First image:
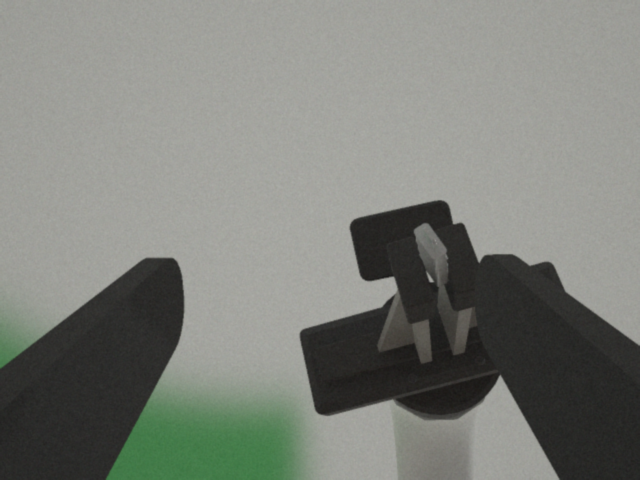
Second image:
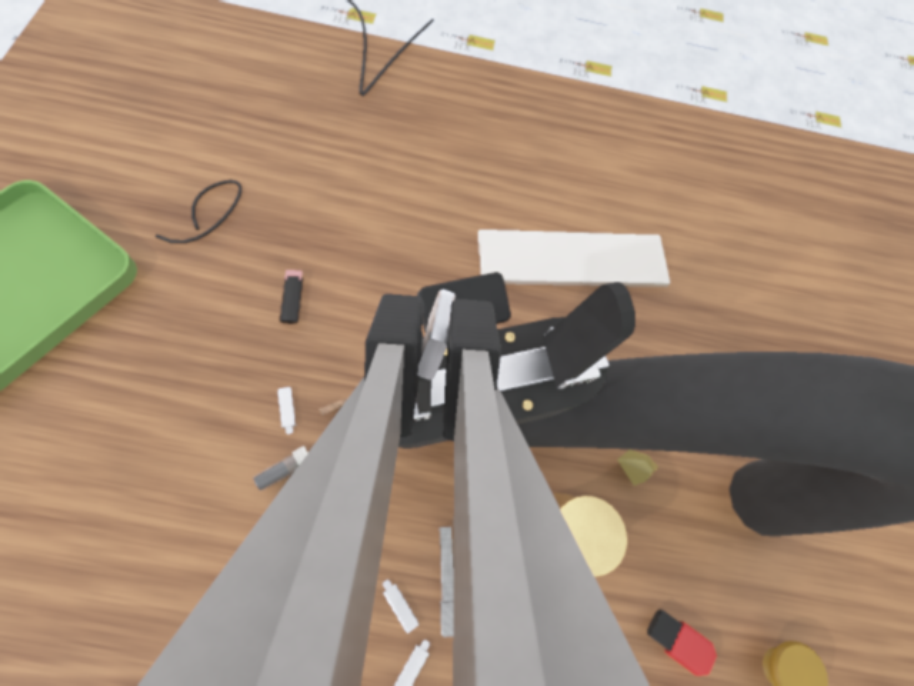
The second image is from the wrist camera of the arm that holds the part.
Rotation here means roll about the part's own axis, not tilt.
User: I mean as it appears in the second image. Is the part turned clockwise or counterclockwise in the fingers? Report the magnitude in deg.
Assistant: 16 degrees clockwise
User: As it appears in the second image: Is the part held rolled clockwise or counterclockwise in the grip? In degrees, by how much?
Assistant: 16 degrees clockwise
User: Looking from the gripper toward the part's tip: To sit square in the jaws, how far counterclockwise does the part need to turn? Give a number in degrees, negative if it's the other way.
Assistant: 16
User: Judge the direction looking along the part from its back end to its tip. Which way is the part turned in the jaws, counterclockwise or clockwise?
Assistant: clockwise
